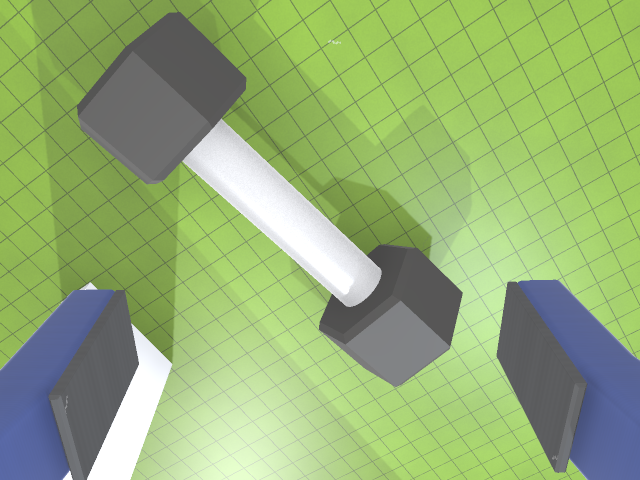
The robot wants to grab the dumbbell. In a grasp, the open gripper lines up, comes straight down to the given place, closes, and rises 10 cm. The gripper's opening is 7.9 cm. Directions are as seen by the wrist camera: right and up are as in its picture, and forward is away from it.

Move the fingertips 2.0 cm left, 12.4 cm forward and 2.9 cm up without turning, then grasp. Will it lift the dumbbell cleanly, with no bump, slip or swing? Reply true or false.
false

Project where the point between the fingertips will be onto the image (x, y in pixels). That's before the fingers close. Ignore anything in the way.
(273, 215)

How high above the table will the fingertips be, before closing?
2.8 cm

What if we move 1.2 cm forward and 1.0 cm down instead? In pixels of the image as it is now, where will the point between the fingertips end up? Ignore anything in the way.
(317, 358)

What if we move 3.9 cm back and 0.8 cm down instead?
(316, 422)

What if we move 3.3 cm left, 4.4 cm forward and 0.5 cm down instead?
(205, 317)

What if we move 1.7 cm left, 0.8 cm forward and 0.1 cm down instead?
(244, 324)

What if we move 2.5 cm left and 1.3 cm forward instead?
(211, 314)

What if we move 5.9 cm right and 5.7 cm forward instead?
(501, 295)

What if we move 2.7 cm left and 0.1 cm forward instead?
(191, 322)

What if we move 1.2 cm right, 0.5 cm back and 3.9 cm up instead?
(377, 138)
